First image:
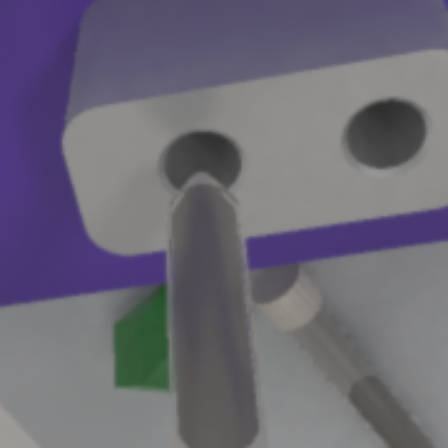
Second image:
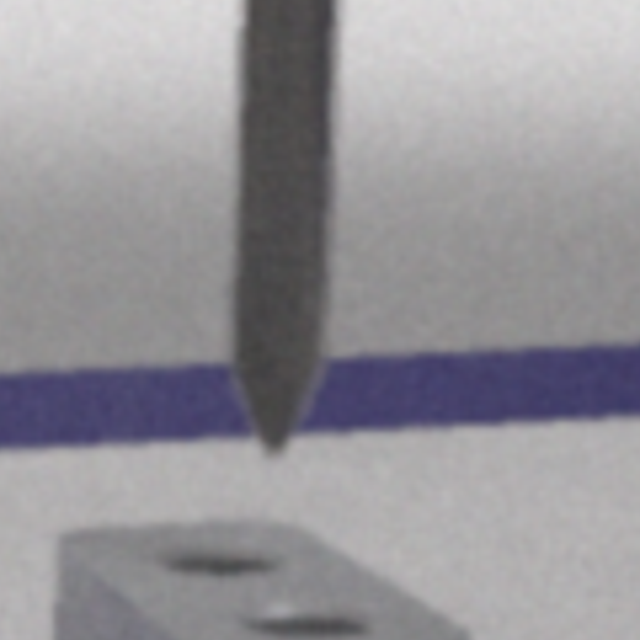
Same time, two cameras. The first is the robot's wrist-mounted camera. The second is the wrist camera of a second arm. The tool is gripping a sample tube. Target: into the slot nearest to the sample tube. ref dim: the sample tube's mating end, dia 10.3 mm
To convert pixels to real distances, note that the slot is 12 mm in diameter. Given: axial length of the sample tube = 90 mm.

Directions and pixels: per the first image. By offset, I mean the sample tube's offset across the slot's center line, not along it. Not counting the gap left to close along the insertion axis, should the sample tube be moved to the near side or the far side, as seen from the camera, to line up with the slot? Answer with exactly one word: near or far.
far
